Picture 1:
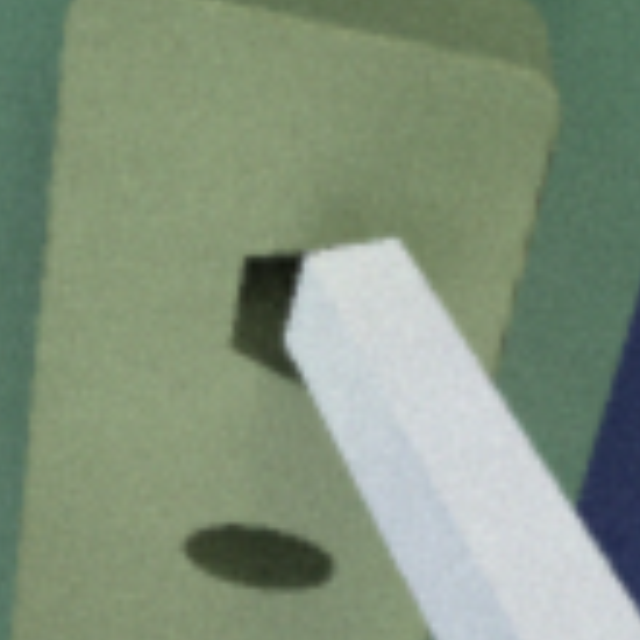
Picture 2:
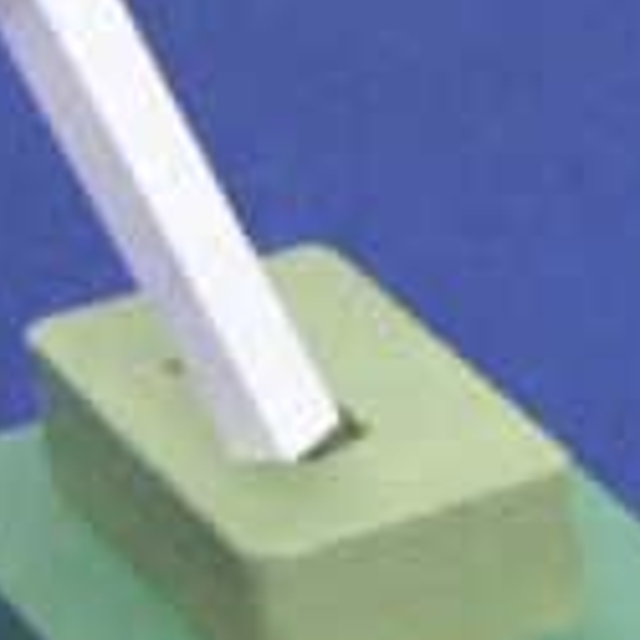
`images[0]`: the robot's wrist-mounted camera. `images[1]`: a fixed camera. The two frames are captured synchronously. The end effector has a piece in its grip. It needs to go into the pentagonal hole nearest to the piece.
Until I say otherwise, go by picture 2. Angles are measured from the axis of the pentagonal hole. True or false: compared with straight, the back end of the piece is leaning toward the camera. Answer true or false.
true
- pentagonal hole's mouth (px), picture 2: (309, 432)

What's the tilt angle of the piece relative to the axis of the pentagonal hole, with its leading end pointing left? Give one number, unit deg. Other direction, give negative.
-17
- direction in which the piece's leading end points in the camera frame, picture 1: [-0.30, -0.66, 0.69]

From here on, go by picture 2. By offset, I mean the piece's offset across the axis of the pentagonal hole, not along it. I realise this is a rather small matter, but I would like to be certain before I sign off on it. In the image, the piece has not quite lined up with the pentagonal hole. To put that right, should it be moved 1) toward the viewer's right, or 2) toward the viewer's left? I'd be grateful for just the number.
1
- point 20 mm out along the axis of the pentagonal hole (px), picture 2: (284, 263)
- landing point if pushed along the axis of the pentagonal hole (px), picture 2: (291, 453)
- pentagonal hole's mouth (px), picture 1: (303, 317)
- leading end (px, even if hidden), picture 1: (352, 300)
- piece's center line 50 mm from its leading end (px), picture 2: (81, 50)
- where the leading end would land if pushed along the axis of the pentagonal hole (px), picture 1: (353, 289)
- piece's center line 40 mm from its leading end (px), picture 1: (519, 589)
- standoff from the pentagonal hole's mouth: 2.1 mm
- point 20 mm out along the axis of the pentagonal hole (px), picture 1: (292, 433)
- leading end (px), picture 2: (288, 435)

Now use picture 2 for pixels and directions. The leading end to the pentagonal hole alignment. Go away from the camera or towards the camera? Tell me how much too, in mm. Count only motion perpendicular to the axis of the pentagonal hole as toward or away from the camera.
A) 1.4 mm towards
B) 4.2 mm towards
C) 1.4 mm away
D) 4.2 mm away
D

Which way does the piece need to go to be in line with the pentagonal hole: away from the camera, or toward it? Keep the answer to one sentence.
It needs to go away from the camera.
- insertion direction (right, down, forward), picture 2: [0.04, 0.82, 0.57]

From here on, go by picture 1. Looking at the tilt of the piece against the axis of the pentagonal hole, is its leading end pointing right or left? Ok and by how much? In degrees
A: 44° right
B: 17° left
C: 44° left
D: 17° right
B

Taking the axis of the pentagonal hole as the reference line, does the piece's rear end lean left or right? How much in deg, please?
right, 17°
